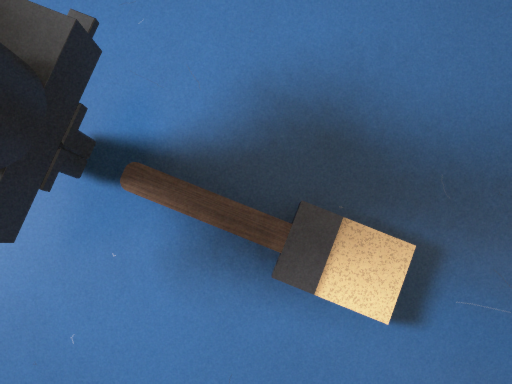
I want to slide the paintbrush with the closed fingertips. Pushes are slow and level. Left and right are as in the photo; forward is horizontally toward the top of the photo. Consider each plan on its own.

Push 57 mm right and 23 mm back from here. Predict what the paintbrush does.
It slides along with almost no turn.

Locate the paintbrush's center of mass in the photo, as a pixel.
[288, 239]

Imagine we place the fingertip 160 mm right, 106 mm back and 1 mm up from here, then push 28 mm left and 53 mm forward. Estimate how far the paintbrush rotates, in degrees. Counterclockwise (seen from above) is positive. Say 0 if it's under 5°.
10

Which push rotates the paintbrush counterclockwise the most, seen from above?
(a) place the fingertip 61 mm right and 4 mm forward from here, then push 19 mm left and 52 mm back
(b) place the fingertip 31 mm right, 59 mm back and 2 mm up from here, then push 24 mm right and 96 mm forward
(a)

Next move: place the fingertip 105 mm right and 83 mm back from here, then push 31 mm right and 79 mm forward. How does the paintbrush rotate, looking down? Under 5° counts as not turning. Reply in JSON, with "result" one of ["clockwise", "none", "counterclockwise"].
{"result": "clockwise"}

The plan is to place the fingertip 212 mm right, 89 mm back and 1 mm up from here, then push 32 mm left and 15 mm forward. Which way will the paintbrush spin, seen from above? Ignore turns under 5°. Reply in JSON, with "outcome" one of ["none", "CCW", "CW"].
{"outcome": "none"}
